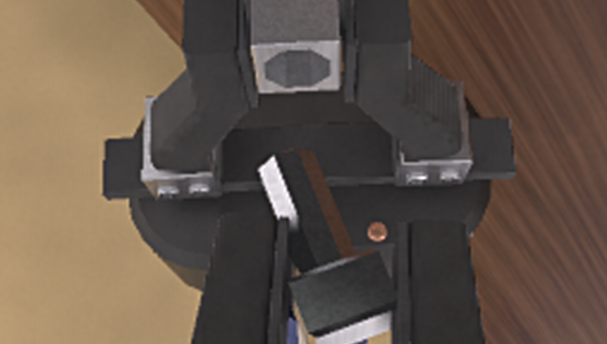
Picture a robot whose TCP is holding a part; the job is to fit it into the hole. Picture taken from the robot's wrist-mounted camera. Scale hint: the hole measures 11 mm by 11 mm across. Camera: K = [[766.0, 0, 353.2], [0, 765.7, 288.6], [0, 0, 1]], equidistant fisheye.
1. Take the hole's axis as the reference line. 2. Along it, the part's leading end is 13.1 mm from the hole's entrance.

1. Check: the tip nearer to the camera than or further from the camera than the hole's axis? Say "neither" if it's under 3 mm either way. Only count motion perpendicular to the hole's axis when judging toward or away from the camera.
further
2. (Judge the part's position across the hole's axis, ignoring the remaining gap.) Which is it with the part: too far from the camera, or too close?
Too far from the camera, 8.9 mm.
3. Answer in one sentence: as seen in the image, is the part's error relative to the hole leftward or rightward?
Its error is leftward.
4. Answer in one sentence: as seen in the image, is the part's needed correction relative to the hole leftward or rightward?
Its needed correction is rightward.
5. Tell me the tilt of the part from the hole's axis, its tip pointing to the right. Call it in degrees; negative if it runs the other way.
-18
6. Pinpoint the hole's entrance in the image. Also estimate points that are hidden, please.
[297, 69]
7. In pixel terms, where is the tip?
[285, 163]
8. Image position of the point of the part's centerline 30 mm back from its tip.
[351, 324]
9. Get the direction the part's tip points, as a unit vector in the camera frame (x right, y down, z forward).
[-0.37, -0.89, 0.27]
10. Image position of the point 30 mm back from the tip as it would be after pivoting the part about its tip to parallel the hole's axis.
[292, 336]
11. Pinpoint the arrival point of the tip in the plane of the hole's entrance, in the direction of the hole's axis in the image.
[284, 98]
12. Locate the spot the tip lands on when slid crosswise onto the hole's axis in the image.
[300, 137]
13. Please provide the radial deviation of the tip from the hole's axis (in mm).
9.2 mm
